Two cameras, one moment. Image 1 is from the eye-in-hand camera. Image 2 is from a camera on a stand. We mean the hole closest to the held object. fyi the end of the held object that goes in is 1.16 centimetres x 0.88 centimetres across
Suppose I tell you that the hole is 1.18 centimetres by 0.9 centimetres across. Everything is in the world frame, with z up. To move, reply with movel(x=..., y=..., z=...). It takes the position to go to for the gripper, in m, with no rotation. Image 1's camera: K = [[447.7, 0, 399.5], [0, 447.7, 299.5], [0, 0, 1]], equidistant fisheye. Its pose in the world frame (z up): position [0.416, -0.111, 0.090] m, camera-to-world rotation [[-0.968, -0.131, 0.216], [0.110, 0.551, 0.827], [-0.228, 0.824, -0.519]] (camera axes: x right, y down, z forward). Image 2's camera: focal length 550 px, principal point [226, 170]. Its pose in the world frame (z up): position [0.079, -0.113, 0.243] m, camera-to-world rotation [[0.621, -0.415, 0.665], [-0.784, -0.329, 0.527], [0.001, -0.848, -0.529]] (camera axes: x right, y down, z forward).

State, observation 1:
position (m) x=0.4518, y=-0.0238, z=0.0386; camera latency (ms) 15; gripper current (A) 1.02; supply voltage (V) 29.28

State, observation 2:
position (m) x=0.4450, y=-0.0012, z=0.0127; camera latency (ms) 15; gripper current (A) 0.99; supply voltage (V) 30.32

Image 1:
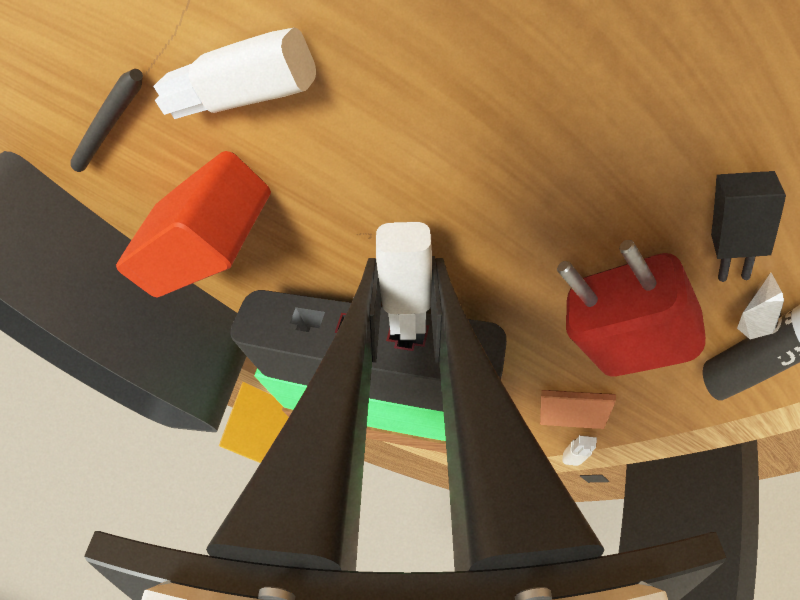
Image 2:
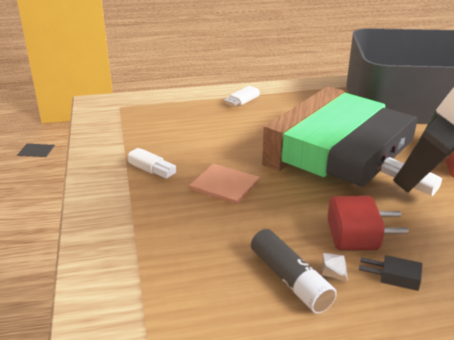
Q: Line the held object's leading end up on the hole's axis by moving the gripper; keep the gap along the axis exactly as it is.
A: movel(x=0.4450, y=-0.0012, z=0.0140)

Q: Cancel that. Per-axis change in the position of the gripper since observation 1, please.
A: x=-0.0068, y=0.0226, z=-0.0259
